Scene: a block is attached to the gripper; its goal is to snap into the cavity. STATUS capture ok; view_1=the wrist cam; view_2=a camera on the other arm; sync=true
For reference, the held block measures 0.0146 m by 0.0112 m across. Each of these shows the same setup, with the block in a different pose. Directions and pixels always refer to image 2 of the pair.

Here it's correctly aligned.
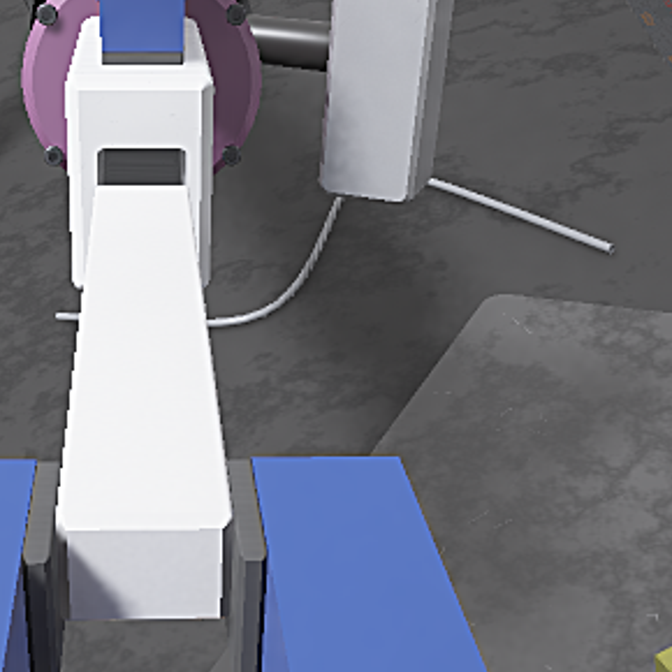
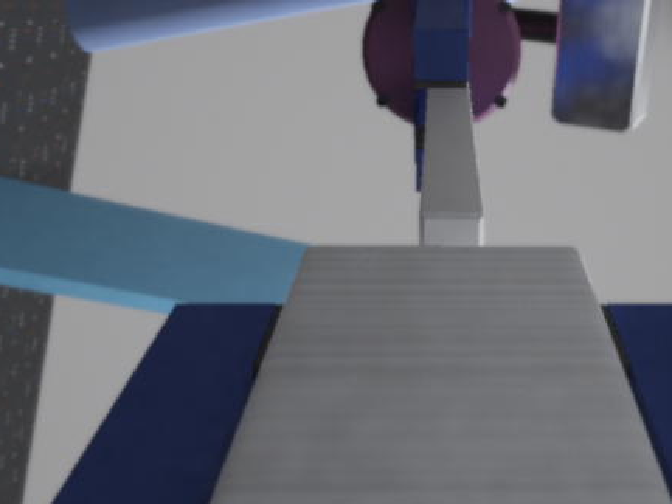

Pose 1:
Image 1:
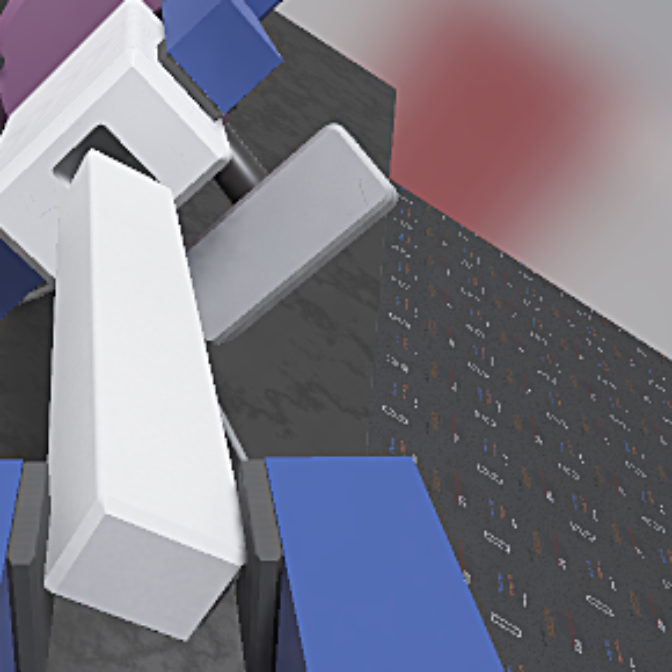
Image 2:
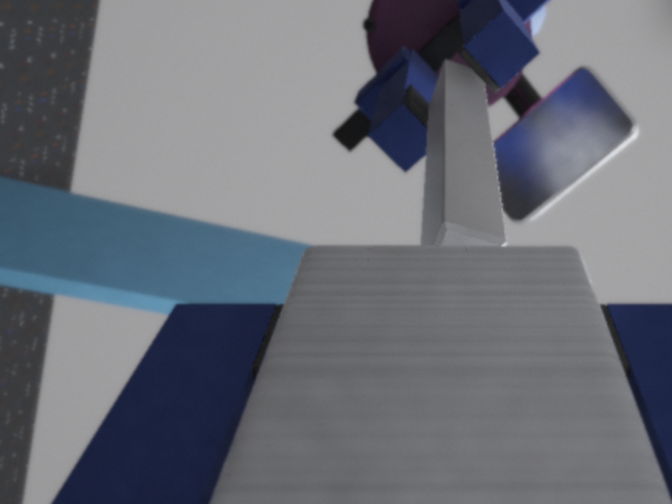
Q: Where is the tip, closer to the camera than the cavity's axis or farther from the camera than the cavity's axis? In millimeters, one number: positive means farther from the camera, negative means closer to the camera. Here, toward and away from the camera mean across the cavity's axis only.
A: 0
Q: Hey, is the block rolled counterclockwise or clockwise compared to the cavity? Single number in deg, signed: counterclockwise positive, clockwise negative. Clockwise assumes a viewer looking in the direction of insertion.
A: 18
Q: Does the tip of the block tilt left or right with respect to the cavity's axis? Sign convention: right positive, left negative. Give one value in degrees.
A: 0
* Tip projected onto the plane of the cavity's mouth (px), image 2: (463, 308)
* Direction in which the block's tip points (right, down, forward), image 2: [0.01, 0.52, -0.85]

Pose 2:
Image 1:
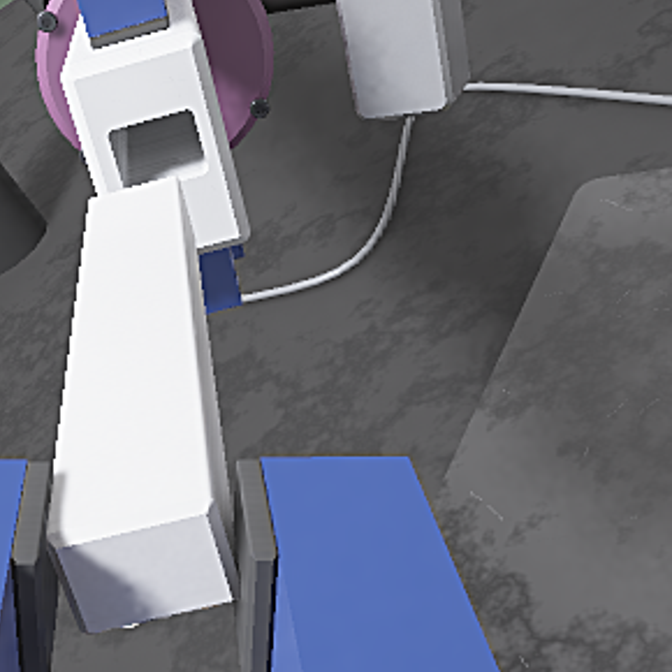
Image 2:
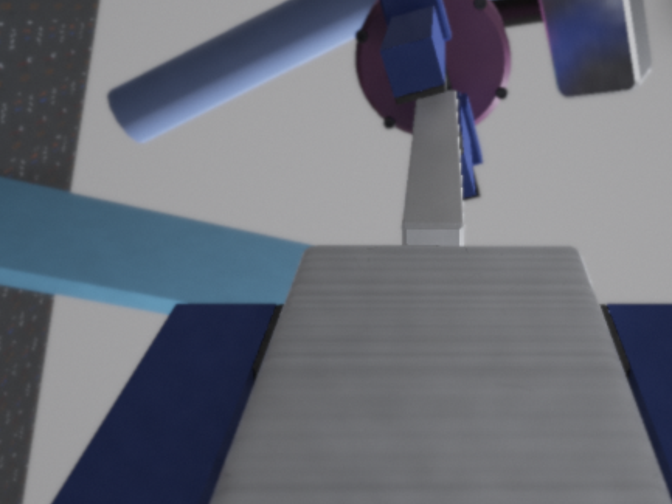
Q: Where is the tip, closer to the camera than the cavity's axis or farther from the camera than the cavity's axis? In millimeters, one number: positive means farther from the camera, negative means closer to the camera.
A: 4
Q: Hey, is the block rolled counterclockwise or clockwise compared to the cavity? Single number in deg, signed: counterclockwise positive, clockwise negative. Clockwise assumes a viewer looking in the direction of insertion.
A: 0
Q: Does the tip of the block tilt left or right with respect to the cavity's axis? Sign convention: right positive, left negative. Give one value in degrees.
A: 0
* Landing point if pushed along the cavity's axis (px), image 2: (431, 332)
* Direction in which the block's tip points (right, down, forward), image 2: [0.02, 0.46, -0.89]

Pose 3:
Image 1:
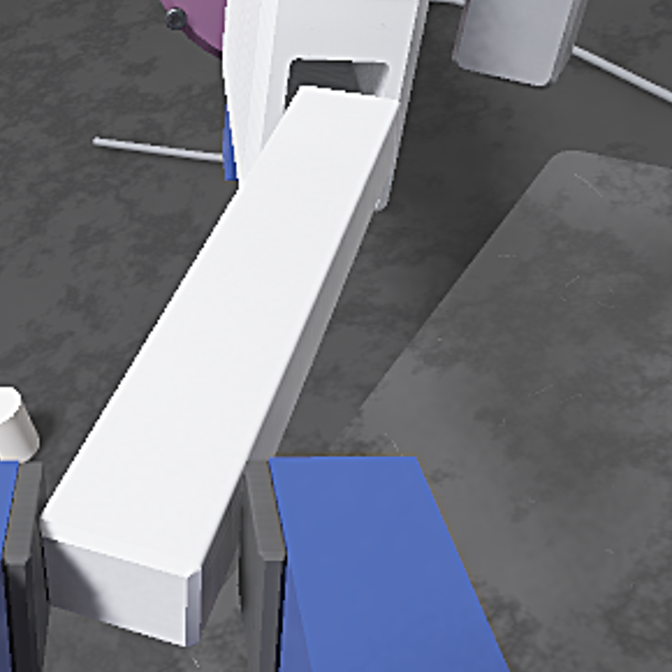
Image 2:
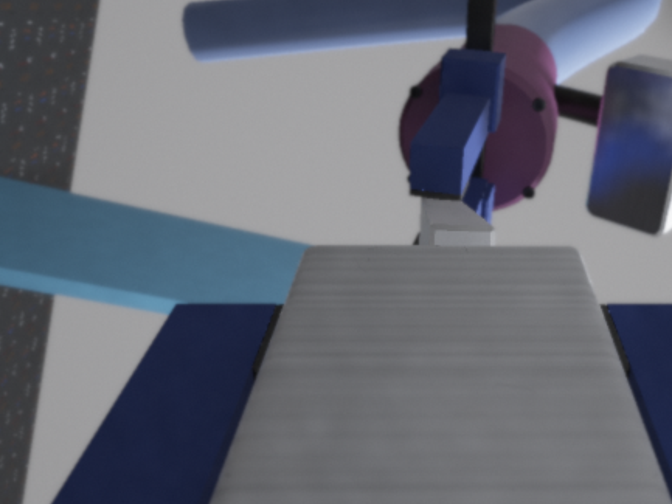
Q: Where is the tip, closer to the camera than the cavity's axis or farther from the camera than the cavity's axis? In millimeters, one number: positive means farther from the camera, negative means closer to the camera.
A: 0
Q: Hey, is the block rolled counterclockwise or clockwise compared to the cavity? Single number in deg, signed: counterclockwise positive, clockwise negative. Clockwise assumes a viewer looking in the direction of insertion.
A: 3
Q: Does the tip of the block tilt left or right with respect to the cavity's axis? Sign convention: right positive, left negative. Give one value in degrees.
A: 3
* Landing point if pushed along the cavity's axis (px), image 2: (463, 313)
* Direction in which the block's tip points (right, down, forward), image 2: [0.07, 0.12, -0.99]
